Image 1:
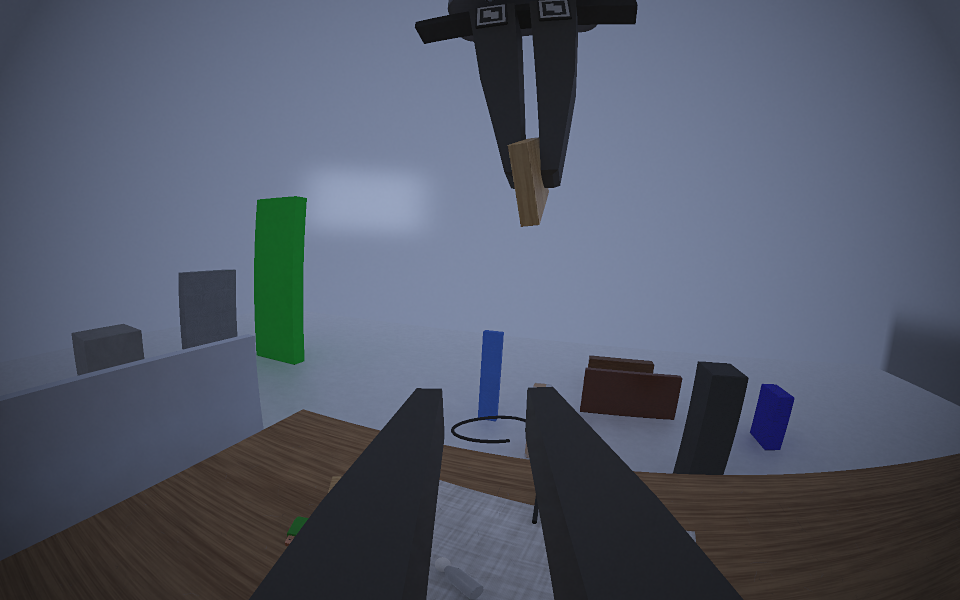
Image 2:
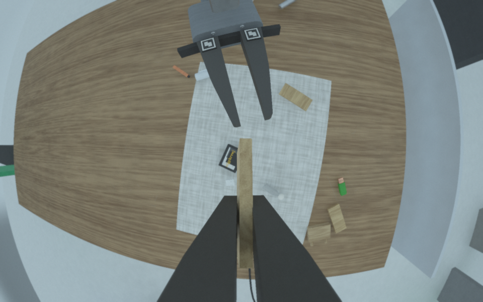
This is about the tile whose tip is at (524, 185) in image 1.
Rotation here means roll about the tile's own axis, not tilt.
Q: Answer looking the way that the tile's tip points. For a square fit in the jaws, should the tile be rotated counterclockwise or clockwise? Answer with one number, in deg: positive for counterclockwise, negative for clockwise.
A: 3.9

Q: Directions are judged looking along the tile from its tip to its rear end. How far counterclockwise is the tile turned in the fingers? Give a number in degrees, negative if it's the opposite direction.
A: 3.9

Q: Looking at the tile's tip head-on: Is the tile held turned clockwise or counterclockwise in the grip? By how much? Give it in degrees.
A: counterclockwise, 3.9°

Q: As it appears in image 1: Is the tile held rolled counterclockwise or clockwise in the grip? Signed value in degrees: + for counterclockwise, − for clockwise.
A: 3.9

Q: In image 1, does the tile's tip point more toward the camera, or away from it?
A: toward
